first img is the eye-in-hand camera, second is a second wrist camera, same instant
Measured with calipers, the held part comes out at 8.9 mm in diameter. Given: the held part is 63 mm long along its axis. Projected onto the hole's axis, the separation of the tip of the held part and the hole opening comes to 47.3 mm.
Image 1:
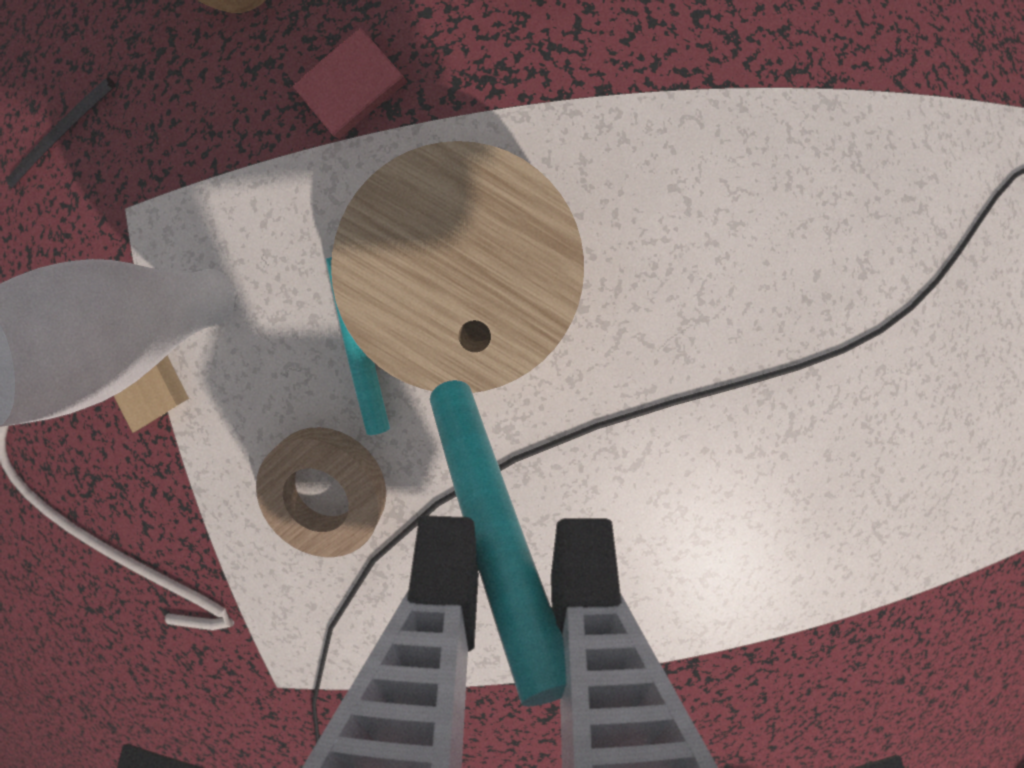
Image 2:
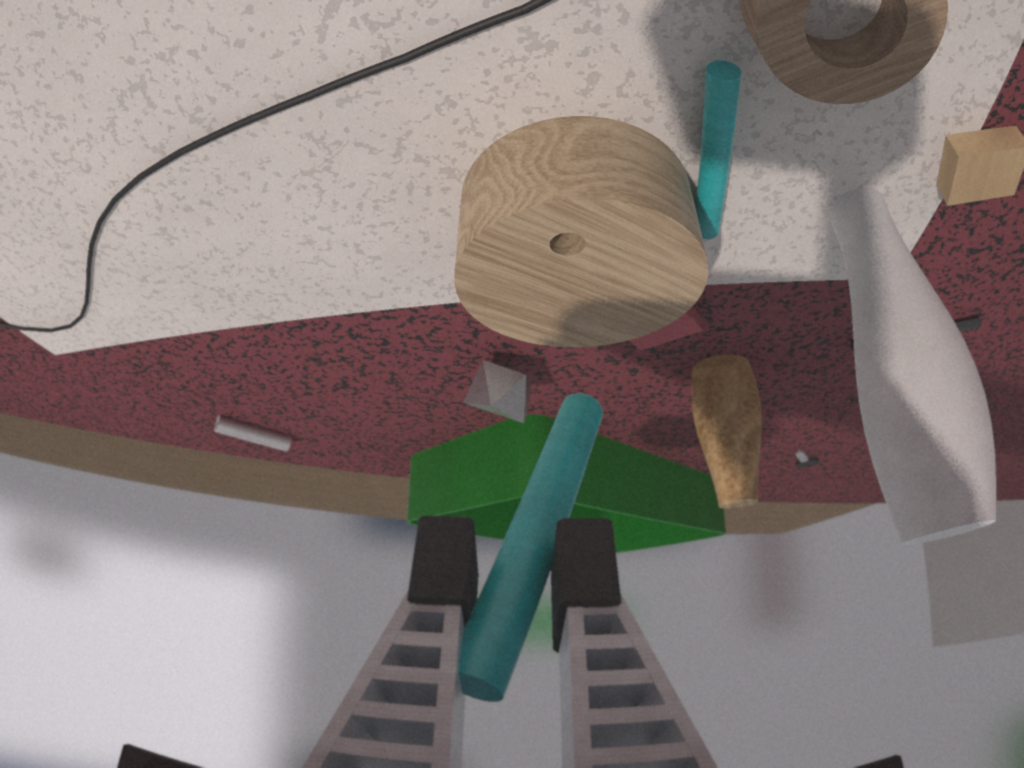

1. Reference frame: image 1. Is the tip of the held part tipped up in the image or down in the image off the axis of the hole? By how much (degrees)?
27° up
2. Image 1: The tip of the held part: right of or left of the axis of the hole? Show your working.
Tip at (450, 396), hole at (474, 336)
Gap along the axis ≈ 47.3 mm
Pushed straight in, it lands at (471, 350)
Its miss has a component of 3.5 px left
Scale that way ≈ 3.48 px/mm
Offset = 3.5 / 3.48 = 1.0 mm
Final answer: left
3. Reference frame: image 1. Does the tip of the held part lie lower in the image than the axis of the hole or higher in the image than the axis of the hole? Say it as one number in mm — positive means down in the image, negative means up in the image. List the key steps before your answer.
Tip at (450, 396), hole at (474, 336)
Gap along the axis ≈ 47.3 mm
Pushed straight in, it lands at (471, 350)
Its miss has a component of 13.7 px down in the image
Scale that way ≈ 3.43 px/mm
Offset = 13.7 / 3.43 = 4.0 mm
Final answer: 4.0
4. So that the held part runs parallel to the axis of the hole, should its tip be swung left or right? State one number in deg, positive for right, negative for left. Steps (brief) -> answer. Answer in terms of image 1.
Tip at (450, 396)
50 mm back along its center line: (524, 617)
If it were straight, that would be at (401, 510)
The difference has a component of 110.7 px right
At about 7.31 px/mm, that's 110.7 / 7.31 = 15.1 mm
Its back end leans asin(15.1 / 50) = 18° that way, so its tip points left
Final answer: 18
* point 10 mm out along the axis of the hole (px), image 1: (471, 343)
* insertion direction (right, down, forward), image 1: [0.01, -0.25, 0.97]
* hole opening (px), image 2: (567, 244)
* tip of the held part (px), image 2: (582, 410)
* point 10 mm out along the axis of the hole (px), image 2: (569, 275)
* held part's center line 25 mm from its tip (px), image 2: (550, 496)
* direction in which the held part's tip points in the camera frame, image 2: [0.31, -0.56, 0.76]
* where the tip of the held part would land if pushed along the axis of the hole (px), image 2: (572, 234)
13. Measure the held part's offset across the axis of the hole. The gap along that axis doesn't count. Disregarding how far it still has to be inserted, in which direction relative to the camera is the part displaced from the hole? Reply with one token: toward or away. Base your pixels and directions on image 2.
toward
